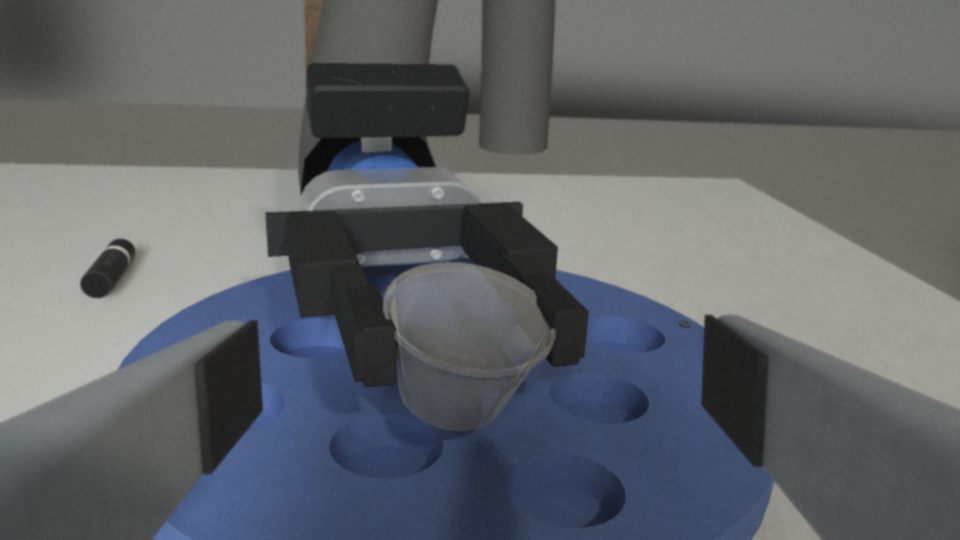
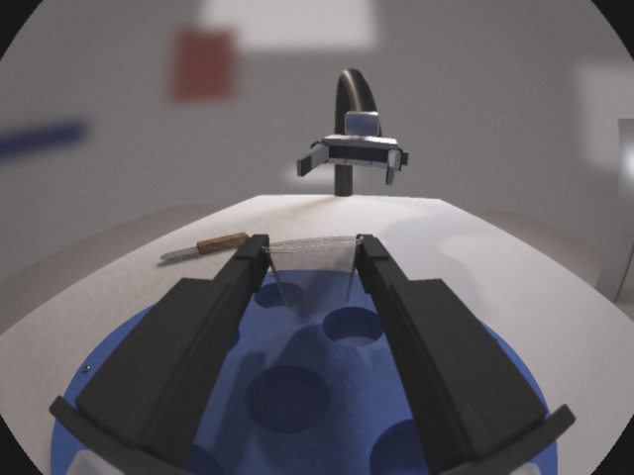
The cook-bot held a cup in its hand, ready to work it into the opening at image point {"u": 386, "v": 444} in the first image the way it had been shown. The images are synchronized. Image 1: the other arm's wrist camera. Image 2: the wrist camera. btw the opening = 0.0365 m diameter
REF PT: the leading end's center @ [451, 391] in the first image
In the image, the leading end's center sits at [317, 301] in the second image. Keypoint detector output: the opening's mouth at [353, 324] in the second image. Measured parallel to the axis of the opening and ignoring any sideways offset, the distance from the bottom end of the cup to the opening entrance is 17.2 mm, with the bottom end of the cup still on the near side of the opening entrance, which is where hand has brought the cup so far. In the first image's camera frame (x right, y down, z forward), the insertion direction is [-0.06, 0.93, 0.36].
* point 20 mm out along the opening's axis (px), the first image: [387, 389]
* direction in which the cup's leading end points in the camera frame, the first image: [-0.20, 0.81, 0.55]
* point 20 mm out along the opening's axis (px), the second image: [356, 296]
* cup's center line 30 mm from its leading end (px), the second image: [312, 246]
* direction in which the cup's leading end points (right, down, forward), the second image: [0.09, 0.99, 0.06]
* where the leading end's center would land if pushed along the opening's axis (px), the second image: [318, 325]
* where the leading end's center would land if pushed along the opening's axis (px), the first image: [449, 437]
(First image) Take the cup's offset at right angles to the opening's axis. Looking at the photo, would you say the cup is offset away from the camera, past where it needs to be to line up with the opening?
Yes
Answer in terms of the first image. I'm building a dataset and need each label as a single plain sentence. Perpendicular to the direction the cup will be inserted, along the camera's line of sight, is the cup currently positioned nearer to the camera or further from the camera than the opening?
It is positioned further from the camera.
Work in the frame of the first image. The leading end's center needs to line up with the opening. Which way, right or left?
left
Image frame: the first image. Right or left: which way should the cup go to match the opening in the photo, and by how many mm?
Left, 20 mm
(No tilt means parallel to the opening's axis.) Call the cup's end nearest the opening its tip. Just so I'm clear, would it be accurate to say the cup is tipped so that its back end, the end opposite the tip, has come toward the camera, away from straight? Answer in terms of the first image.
Yes
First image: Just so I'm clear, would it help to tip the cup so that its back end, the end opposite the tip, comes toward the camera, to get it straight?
No
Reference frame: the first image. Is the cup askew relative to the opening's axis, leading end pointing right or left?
left
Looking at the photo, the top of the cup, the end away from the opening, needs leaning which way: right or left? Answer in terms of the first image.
left
